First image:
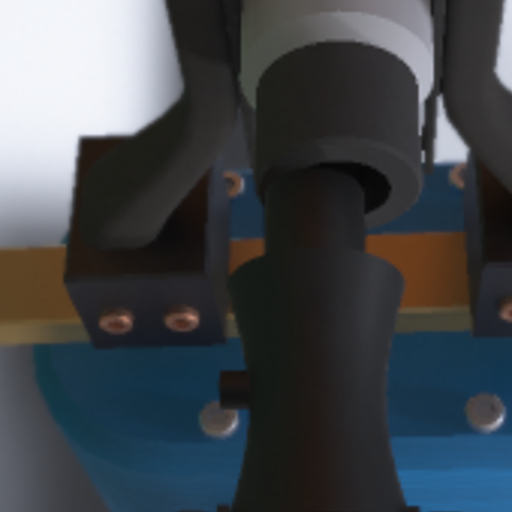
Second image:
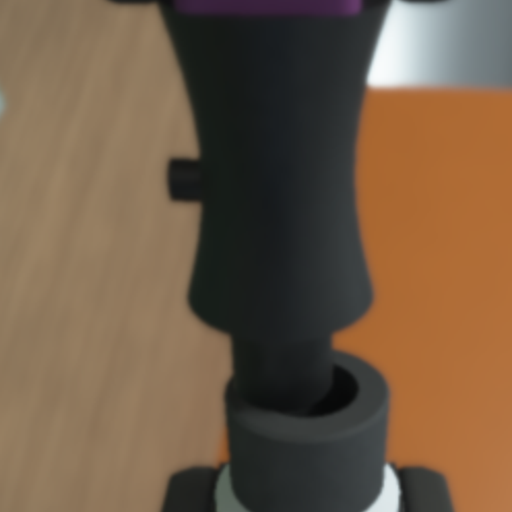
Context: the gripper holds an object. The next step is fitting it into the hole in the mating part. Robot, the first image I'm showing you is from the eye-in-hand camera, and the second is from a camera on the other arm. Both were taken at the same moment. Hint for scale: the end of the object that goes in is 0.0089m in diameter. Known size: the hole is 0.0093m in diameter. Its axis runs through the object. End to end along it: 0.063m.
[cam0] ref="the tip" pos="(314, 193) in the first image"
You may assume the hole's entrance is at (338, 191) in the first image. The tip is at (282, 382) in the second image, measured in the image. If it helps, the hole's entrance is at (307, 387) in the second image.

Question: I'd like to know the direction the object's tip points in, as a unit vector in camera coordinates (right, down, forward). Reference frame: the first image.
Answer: [-0.01, -0.95, 0.32]
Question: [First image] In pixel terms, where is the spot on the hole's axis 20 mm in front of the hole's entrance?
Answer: (341, 399)
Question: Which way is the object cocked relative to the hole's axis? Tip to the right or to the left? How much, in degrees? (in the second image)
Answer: 0°
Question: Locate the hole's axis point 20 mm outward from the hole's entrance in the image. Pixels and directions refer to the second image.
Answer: (306, 163)
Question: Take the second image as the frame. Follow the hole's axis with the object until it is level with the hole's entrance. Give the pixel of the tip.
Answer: (282, 385)
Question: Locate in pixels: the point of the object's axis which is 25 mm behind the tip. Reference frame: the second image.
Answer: (276, 90)
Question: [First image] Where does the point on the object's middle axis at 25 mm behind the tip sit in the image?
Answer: (318, 464)
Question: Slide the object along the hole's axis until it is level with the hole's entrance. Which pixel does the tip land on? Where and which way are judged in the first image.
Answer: (314, 190)
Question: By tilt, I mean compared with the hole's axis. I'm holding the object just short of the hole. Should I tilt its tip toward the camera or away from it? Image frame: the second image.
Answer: Toward the camera.
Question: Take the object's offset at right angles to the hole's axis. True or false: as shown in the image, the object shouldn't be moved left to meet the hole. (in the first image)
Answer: True
